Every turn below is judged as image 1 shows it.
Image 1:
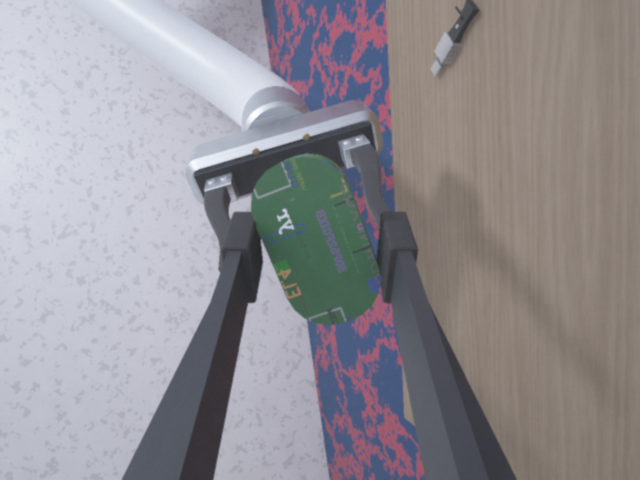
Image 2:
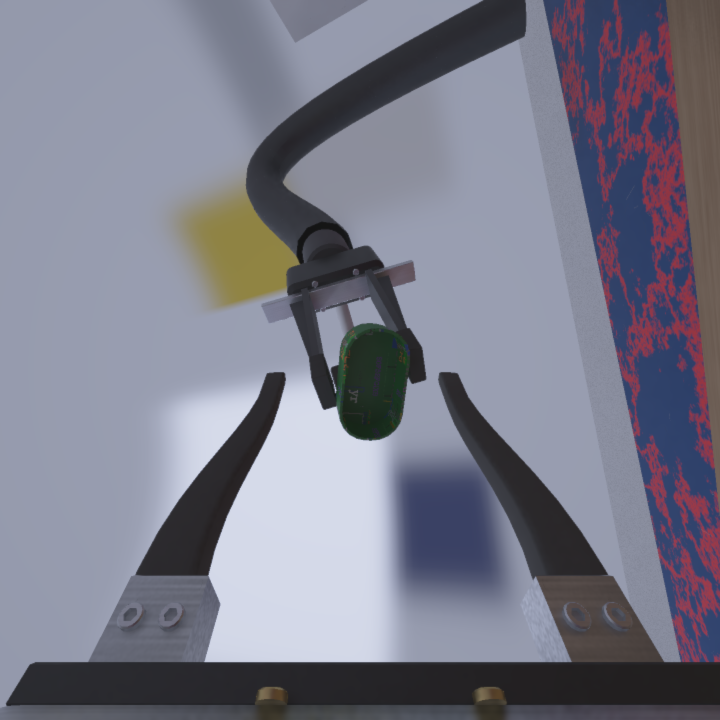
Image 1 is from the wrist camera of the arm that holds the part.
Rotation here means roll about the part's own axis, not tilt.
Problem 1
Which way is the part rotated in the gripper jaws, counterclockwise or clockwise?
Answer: Counterclockwise
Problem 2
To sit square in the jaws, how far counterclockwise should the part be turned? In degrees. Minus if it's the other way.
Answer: -21.3
